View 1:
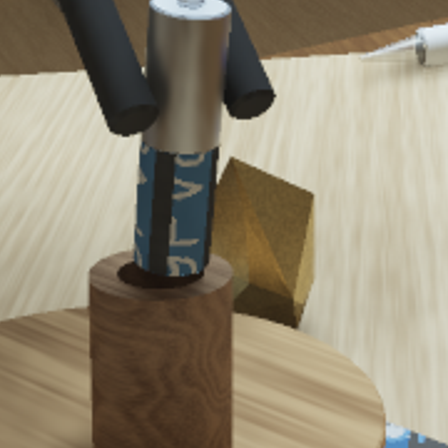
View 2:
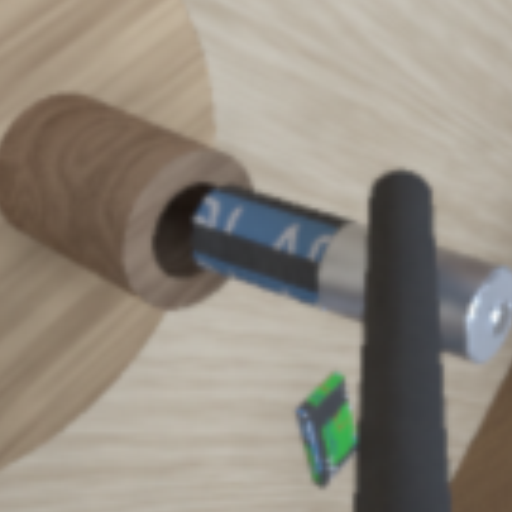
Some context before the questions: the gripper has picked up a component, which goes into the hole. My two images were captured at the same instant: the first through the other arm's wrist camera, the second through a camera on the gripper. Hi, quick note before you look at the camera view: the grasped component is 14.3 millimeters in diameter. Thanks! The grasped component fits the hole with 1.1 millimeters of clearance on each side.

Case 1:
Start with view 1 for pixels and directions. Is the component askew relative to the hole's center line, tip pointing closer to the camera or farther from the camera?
farther
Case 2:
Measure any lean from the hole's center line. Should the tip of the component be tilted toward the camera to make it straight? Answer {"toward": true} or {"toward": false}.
{"toward": true}
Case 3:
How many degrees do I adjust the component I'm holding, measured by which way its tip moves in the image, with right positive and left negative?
4°
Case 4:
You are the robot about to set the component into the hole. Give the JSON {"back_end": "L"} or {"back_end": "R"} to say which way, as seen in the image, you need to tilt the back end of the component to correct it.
{"back_end": "L"}
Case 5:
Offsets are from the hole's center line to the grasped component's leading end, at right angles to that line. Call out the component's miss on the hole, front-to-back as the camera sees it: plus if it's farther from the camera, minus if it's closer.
-2.2 mm
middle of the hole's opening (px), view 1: (160, 272)
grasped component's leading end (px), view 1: (171, 259)
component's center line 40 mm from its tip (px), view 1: (186, 58)
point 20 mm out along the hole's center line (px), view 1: (159, 171)
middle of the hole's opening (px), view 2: (193, 231)
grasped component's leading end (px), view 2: (220, 227)
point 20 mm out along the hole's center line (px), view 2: (279, 272)
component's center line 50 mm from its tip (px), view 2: (494, 315)
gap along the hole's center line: 3.5 mm
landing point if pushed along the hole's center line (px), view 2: (206, 220)
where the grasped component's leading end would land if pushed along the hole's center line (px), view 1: (171, 276)
